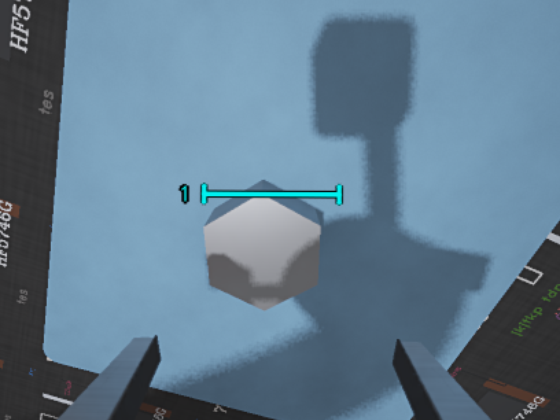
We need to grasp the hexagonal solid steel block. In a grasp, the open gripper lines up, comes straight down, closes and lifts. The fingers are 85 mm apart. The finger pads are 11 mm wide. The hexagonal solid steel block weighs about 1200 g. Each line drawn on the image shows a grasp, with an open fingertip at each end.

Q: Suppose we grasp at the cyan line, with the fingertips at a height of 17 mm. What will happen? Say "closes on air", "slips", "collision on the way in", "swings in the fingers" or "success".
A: slips
